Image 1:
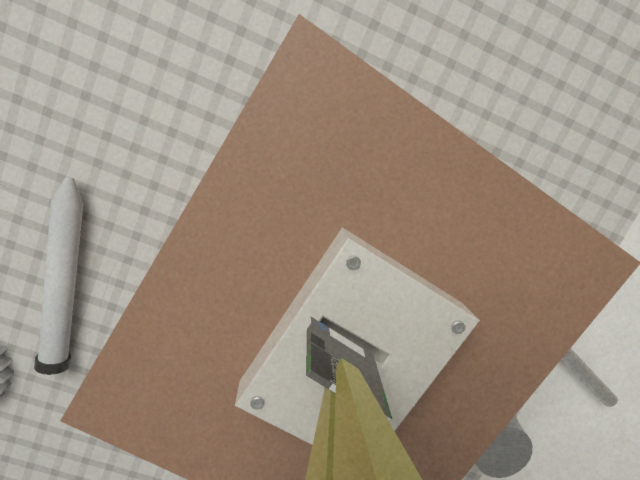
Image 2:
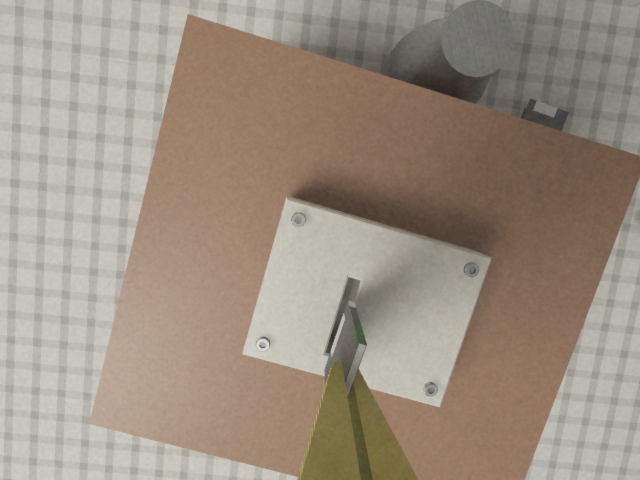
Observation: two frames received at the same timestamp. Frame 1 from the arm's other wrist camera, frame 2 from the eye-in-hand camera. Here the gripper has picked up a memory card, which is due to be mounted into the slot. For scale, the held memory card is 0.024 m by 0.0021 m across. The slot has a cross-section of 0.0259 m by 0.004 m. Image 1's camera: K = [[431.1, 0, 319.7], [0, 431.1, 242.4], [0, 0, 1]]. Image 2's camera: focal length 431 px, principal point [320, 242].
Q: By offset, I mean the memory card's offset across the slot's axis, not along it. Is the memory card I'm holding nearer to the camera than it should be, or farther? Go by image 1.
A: It's nearer than it should be.

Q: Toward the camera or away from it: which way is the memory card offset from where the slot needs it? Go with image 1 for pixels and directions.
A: Toward

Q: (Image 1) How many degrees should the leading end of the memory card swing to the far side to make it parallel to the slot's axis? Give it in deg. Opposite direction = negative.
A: -2

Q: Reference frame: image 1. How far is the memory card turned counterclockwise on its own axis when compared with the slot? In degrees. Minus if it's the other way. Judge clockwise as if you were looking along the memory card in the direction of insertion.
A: -1

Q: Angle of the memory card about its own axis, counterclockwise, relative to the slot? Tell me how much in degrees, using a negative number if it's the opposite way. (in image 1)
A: -1

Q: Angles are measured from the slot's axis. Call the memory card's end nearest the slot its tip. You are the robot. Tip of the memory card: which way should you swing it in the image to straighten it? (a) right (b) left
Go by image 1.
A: b

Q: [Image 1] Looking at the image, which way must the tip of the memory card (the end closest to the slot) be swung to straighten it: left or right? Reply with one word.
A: left
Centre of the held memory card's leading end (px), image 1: [340, 338]
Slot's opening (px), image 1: [353, 342]
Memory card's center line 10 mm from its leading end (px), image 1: [343, 353]
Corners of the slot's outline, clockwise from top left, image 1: [323, 317], [389, 355], [382, 365], [316, 327]
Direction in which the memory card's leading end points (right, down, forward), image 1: [-0.02, -0.23, 0.97]
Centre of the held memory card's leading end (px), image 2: [339, 336]
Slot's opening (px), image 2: [343, 317]
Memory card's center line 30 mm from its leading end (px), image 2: [346, 384]
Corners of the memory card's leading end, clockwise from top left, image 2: [347, 300], [354, 302], [330, 371], [324, 369]
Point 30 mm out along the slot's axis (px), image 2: [352, 354]
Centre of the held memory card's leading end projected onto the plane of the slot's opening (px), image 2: [338, 333]
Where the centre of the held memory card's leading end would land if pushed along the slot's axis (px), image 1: [339, 334]

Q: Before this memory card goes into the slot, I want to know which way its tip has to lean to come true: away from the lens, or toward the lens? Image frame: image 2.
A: Away from the lens

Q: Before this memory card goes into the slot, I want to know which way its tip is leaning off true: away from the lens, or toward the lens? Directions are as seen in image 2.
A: Toward the lens

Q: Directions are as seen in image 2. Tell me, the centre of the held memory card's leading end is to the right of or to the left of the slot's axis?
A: Left

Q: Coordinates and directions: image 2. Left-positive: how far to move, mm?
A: -2.5 mm
